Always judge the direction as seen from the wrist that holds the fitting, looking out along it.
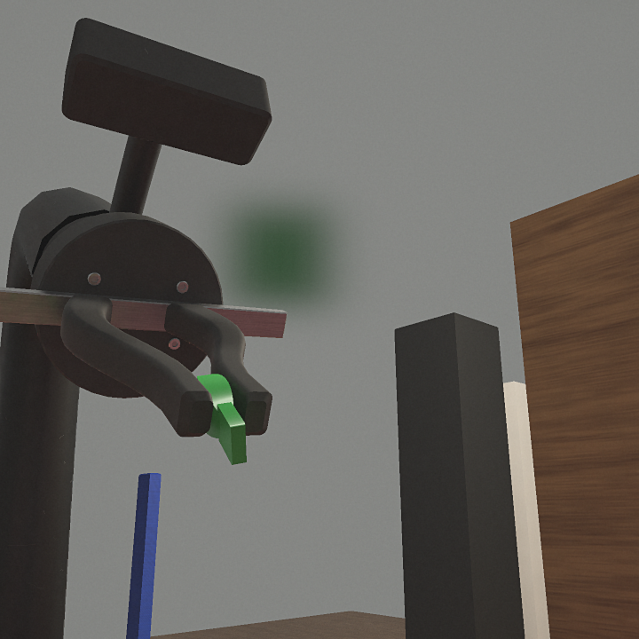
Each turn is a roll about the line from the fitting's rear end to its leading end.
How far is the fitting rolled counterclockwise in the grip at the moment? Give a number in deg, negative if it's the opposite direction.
-12
